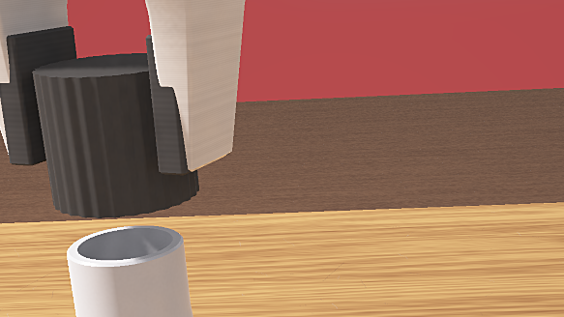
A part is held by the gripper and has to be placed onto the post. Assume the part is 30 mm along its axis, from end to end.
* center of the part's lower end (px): (127, 195)
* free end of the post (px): (125, 243)
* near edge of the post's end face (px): (127, 262)
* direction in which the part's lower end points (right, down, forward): [0.05, 0.95, 0.32]
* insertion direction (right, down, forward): [0.05, 0.95, 0.32]
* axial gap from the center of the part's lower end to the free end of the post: 10 mm
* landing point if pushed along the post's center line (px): (133, 238)
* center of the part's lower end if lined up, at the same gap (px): (119, 199)
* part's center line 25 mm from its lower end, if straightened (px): (113, 85)

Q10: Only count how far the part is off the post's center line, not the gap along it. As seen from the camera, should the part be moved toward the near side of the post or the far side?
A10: near

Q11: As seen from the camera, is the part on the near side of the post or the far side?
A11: far

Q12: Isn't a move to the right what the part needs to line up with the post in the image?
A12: No

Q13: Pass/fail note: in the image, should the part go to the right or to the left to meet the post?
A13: To the left

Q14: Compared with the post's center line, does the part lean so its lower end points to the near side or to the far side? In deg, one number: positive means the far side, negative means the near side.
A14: 0

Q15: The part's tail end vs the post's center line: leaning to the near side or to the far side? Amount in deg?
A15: 0°
